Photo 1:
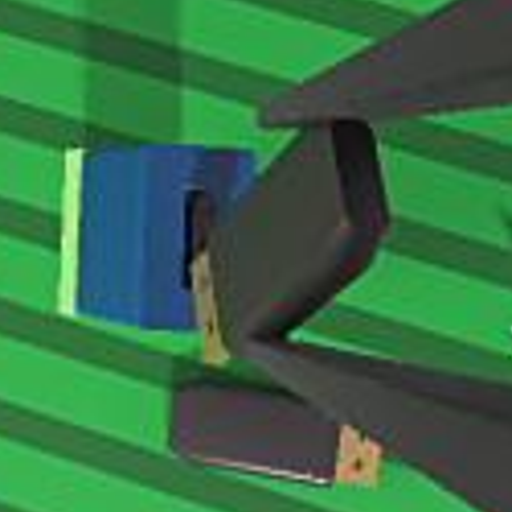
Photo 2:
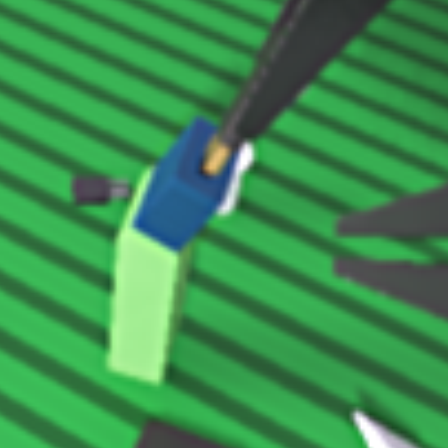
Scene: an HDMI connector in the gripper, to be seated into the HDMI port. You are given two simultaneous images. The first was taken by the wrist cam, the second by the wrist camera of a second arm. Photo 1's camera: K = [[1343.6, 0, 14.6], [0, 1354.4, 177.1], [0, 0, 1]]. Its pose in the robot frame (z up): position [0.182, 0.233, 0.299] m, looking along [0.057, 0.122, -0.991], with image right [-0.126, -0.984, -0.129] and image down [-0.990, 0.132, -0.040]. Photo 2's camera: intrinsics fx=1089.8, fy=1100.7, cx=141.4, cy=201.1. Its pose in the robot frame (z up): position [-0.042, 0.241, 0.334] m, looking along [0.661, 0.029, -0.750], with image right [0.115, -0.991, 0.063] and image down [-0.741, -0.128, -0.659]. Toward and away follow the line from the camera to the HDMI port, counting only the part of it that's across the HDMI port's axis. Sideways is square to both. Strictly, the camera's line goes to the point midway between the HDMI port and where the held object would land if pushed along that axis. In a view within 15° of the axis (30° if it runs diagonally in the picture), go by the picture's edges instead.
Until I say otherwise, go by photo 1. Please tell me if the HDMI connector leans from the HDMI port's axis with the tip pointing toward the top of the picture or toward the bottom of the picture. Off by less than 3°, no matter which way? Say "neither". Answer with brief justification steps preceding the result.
Tip at x=211, y=315
30 mm back along its center line: x=302, y=227
If it were straight, that would be at x=319, y=335
The difference has a component of 105.3 px toward the top of the picture
At about 8.66 px/mm, that's 105.3 / 8.66 = 12.2 mm
Its rear end leans asin(12.2 / 30) = 24° that way, so its tip points toward the bottom of the picture
Final answer: Down
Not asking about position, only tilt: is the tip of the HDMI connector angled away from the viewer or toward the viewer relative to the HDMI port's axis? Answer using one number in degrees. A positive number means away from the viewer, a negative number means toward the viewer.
4
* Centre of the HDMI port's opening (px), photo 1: x=199, y=238
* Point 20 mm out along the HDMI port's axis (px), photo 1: x=261, y=241
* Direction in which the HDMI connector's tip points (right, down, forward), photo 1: [-0.23, 0.43, 0.87]
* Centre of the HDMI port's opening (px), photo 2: x=210, y=159
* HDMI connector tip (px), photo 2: x=212, y=163
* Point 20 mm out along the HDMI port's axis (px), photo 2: x=244, y=121
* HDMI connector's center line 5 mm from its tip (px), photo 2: x=221, y=149
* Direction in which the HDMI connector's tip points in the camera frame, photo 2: [-0.48, 0.77, 0.42]
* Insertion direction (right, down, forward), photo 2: [-0.44, 0.51, 0.74]
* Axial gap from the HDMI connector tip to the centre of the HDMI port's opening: 9.5 mm
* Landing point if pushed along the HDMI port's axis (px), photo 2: x=196, y=181
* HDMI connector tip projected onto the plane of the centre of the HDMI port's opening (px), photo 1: x=184, y=310
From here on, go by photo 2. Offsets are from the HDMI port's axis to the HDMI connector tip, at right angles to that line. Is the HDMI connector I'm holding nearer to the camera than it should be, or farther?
It's nearer than it should be.
